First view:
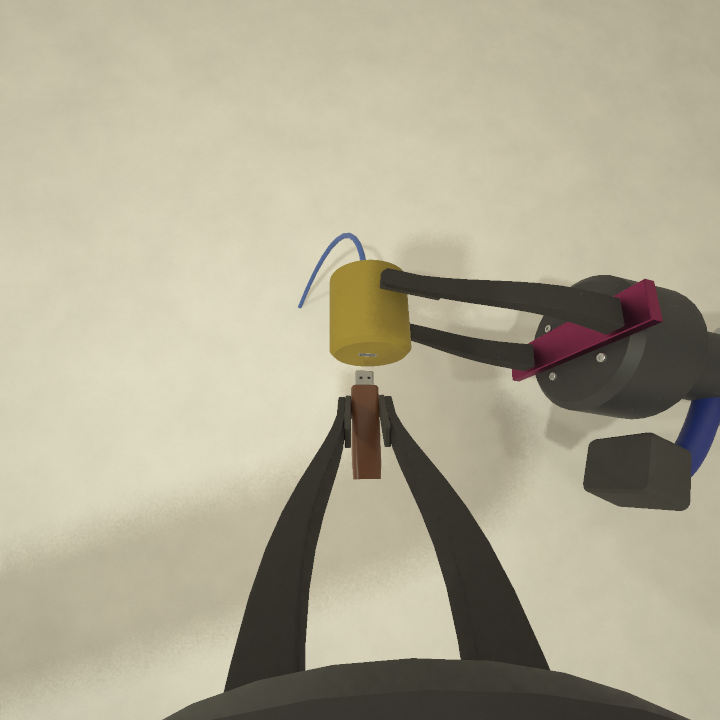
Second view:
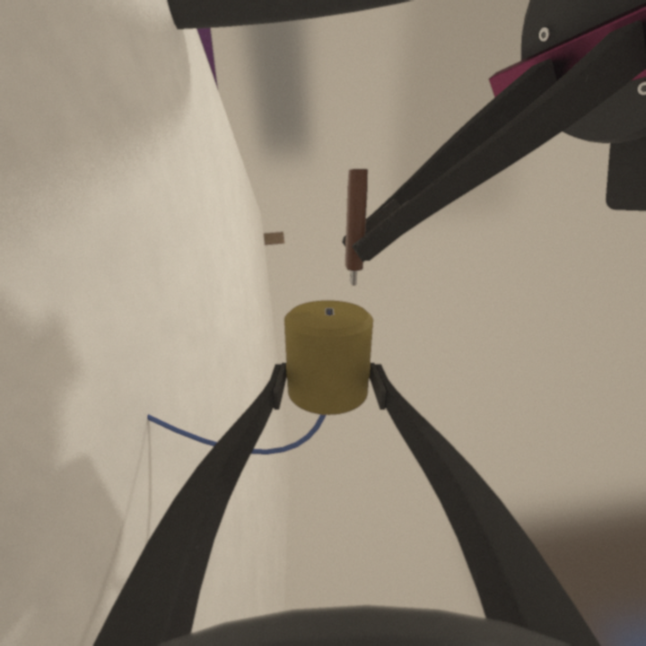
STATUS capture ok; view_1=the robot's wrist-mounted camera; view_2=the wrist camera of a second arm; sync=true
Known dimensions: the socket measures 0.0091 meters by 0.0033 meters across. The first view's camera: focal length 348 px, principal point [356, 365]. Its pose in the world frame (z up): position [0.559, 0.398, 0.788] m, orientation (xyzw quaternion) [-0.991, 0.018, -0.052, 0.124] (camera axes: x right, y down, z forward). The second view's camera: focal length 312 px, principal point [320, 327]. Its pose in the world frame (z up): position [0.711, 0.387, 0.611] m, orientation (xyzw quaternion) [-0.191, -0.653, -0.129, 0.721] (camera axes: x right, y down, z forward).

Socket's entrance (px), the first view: [367, 354]
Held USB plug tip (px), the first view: [364, 371]
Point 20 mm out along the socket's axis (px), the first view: [368, 394]
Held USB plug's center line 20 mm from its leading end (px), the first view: [365, 416]
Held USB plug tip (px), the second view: [353, 283]
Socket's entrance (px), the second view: [329, 311]
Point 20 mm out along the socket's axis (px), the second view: [330, 267]
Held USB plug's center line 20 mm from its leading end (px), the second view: [355, 237]
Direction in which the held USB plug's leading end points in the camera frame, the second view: [0.00, 0.91, 0.40]
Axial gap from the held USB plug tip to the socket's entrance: 12 mm
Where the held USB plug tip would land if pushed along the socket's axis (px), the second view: [352, 308]
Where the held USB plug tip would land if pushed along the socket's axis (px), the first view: [363, 346]
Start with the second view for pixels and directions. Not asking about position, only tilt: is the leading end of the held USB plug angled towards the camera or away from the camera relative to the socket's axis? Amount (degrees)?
0°
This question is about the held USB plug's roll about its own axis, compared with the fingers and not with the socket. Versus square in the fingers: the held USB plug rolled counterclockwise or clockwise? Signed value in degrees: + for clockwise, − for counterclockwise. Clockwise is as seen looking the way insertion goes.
10
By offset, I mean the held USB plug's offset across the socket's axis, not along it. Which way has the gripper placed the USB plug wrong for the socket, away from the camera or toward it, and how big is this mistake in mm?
Away from the camera, 5 mm.
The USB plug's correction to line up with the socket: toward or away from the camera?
Toward
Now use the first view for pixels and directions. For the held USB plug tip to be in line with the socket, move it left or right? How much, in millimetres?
2 mm right
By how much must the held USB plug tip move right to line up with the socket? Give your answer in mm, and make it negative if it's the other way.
2
